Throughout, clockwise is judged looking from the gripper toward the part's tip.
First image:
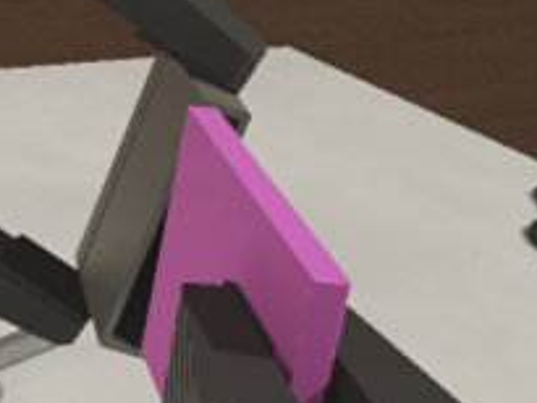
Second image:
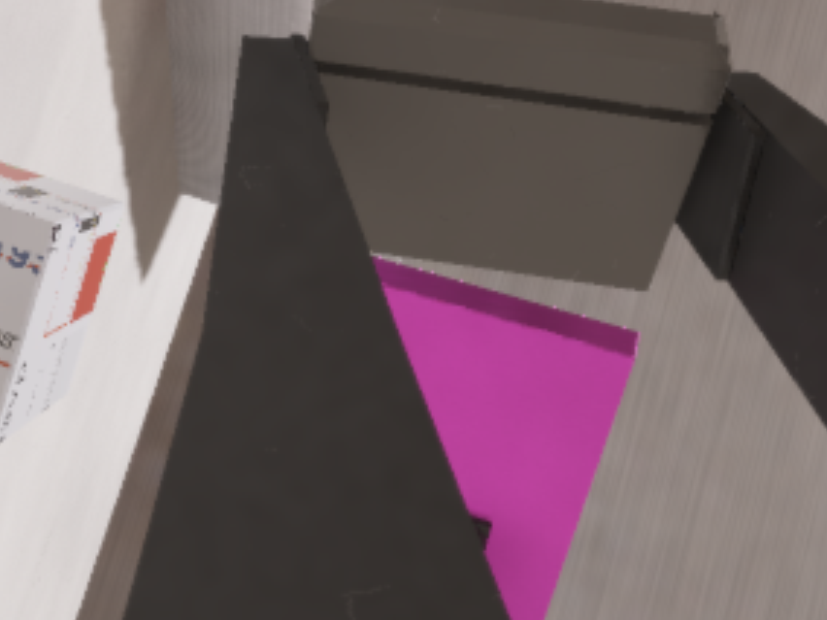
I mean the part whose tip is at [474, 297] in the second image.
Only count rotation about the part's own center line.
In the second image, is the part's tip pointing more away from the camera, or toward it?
Toward
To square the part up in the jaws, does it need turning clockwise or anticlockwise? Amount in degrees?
1.4 degrees anticlockwise
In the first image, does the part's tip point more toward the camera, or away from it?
Away
